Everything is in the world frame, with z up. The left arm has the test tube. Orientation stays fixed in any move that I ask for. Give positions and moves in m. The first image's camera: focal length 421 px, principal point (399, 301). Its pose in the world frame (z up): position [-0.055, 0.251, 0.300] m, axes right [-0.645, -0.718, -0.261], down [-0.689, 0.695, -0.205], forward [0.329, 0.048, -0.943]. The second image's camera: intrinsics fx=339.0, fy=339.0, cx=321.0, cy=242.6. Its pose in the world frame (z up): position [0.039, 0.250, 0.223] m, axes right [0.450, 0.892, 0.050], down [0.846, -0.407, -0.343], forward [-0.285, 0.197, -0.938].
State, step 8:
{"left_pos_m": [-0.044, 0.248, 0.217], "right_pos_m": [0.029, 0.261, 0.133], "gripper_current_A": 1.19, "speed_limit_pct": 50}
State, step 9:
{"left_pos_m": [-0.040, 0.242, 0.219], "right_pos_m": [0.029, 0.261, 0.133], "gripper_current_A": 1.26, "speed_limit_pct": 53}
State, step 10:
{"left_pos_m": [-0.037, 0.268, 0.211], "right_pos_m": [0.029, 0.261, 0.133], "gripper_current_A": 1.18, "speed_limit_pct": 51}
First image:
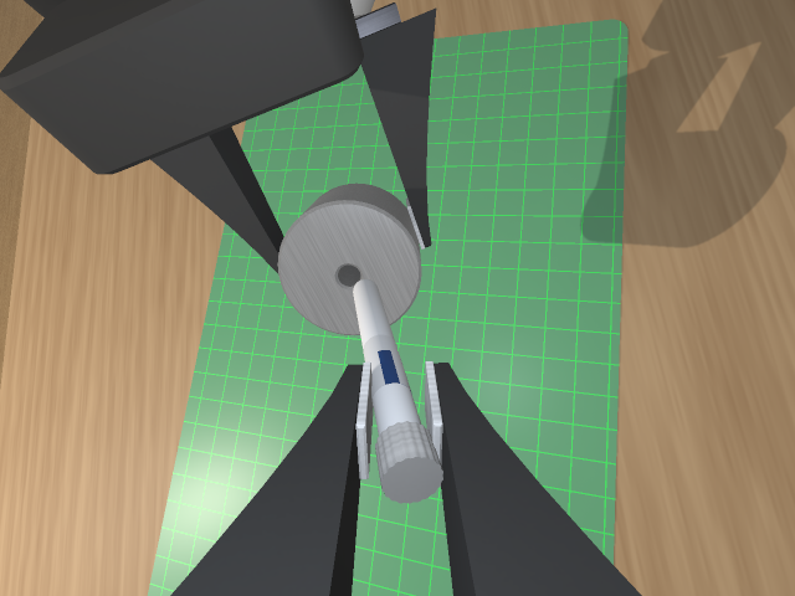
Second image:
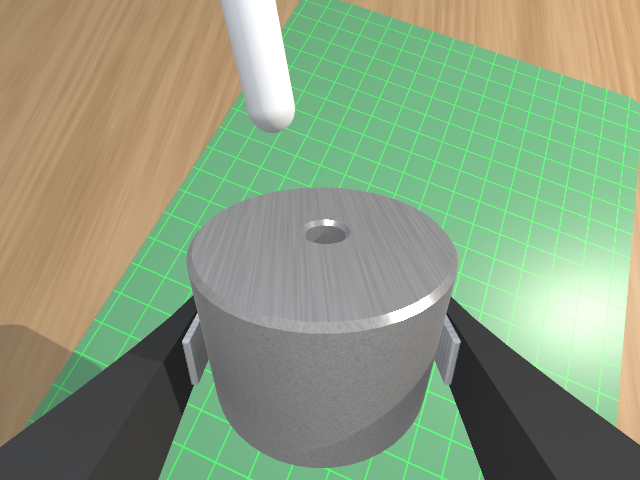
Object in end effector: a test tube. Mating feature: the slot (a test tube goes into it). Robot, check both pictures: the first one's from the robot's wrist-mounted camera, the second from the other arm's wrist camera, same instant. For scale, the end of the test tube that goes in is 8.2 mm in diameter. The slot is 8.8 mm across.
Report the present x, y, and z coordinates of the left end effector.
[-0.037, 0.268, 0.211]
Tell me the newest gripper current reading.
1.18 A
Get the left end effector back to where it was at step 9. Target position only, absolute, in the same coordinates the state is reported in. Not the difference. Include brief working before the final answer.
Now at [-0.037, 0.268, 0.211]
Move by [-0.003, -0.026, 0.008]
x: -0.037 - 0.003 = -0.040
y: 0.268 - 0.026 = 0.242
z: 0.211 + 0.008 = 0.219
So: [-0.040, 0.242, 0.219]
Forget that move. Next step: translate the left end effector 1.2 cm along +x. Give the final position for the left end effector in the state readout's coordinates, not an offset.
[-0.025, 0.268, 0.211]
